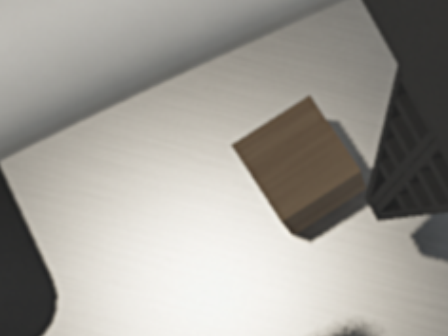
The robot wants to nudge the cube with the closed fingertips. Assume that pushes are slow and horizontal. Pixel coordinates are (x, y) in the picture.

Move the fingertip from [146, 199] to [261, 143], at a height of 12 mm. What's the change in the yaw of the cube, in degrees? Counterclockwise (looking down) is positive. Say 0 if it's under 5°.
-37
